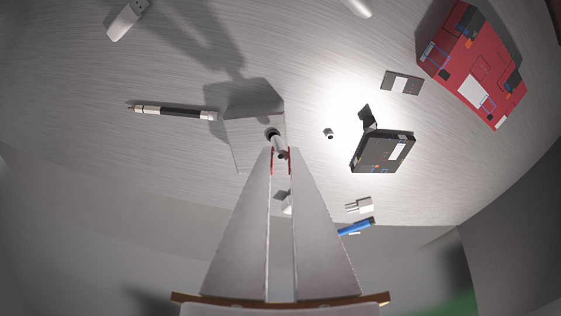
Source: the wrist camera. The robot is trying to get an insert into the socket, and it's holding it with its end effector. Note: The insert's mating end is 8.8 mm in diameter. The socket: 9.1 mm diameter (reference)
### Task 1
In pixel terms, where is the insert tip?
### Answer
[275, 139]
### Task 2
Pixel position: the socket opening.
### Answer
[273, 136]
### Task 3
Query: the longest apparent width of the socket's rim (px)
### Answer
10 px
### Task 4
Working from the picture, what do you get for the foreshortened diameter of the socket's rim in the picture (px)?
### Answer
9 px
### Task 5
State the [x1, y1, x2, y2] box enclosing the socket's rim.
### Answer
[268, 132, 278, 140]
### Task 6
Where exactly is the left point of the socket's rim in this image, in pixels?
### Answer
[268, 136]
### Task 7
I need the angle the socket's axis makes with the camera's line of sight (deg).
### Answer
33°
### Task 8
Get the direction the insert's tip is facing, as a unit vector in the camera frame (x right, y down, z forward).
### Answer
[-0.17, -0.57, 0.81]
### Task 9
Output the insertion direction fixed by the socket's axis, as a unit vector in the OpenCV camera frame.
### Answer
[0.00, -0.62, 0.78]
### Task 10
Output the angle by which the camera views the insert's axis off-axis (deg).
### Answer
31°
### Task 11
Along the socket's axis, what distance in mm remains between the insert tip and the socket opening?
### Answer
8.2 mm
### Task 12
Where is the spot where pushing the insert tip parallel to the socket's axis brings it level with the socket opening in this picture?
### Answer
[276, 134]
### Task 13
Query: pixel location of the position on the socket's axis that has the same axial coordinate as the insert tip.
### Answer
[272, 141]
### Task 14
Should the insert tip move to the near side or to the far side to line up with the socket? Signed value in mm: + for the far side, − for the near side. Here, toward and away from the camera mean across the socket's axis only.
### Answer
2.2
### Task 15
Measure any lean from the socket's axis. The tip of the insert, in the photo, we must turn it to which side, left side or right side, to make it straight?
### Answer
right
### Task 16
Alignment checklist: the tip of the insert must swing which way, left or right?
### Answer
right
